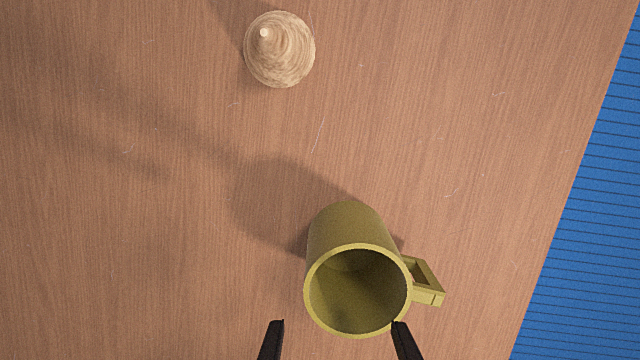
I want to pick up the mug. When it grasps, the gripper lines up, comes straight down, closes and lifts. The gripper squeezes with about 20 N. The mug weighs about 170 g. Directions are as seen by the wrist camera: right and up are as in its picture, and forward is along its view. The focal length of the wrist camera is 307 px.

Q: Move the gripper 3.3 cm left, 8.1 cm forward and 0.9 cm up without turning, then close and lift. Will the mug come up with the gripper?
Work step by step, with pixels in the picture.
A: Open fingertips: (253, 264) and (324, 264)
Their height above the table: 3.0 cm
Way in: clear.
The fingers overlap it by 4.8 cm from their tips.
Width at the pads: 0.4 cm
Once gripped, the pads press on it head-on.
Weight: about 170 g
Center of mass: (359, 259), 3.8 cm horizontally from the middle of where it's gripped
The pads can hold that.
Answer: Yes

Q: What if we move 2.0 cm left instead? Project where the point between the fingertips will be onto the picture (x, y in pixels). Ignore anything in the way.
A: (299, 325)

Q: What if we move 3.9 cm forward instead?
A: (334, 297)

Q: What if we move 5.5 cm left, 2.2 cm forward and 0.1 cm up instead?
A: (241, 307)

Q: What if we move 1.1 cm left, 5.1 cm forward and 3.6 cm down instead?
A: (317, 342)

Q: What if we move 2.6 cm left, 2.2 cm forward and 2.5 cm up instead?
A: (290, 266)

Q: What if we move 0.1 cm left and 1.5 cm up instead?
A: (335, 296)

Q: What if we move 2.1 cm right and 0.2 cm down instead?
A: (378, 330)
